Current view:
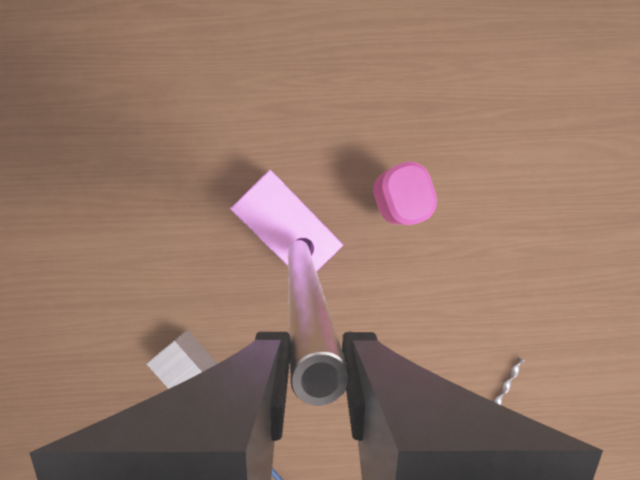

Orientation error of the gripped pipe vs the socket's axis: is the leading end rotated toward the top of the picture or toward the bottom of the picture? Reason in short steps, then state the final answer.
Leading end at (298, 250)
50 mm back along its center line: (302, 275)
If it were straight, that would be at (302, 267)
The difference has a component of 8.0 px toward the bottom of the picture
At about 2.28 px/mm, that's 8.0 / 2.28 = 3.5 mm
Its rear end leans asin(3.5 / 50) = 4° that way, so its leading end points toward the top of the picture
So: Up

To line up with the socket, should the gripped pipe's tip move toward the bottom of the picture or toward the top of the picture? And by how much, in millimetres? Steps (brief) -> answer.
Leading end at (298, 250), socket at (303, 248)
Gap along the axis ≈ 12.8 mm
Pushed straight in, it lands at (297, 247)
Its miss has a component of 0.9 px toward the top of the picture
Scale that way ≈ 1.6 px/mm
Offset = 0.9 / 1.6 = 0.6 mm
So: Down, 0.6 mm
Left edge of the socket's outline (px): (291, 248)
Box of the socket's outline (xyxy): [291, 237, 314, 259]
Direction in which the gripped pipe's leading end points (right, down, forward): [-0.10, -0.18, 0.98]
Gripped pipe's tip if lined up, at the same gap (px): (304, 251)
